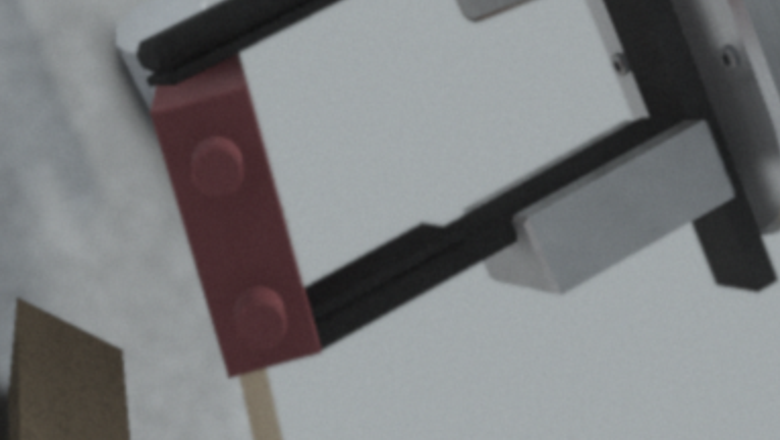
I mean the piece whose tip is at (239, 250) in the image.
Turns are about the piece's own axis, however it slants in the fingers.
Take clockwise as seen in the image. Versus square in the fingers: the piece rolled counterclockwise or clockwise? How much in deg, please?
10.0 degrees clockwise
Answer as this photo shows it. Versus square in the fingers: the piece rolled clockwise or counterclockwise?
clockwise
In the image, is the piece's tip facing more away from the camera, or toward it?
toward
